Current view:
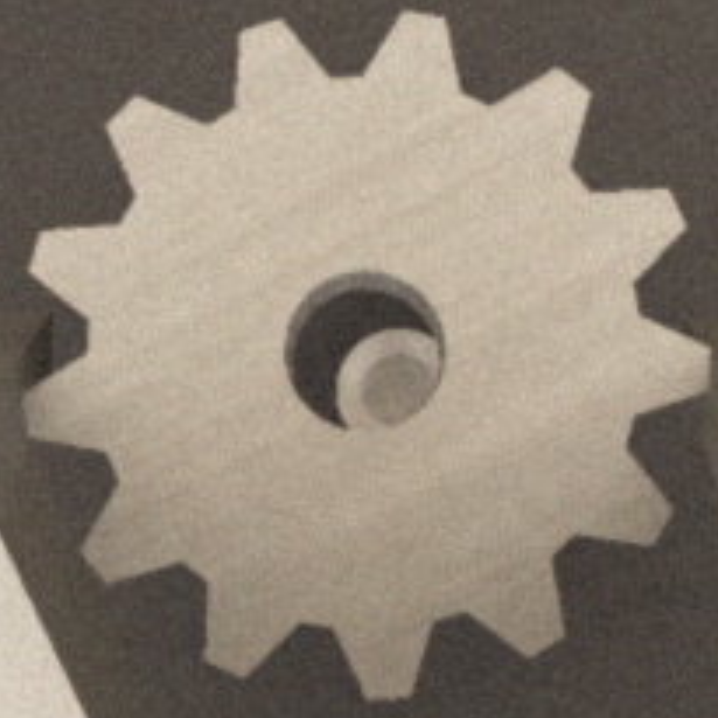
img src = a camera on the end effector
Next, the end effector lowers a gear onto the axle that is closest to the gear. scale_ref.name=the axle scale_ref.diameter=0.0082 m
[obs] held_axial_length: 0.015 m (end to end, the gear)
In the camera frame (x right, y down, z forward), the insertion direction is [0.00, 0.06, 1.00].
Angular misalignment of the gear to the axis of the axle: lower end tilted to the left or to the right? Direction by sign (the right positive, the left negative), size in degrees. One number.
0
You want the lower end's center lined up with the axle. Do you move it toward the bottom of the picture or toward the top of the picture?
Down
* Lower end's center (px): (365, 362)
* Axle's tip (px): (399, 391)
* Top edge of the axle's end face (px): (399, 353)
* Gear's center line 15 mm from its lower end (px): (365, 351)
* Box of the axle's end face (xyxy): [362, 354, 436, 428]
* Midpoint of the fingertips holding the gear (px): (367, 345)
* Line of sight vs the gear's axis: 2°
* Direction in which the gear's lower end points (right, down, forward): [-0.01, 0.07, 1.00]
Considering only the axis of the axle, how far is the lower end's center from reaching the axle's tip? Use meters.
Unclear when looking along the axis: about 0.0000 to 0.0060 m. A look from the side would help.
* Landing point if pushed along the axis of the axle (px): (365, 363)
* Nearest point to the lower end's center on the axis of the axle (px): (399, 390)
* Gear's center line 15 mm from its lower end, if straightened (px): (362, 354)
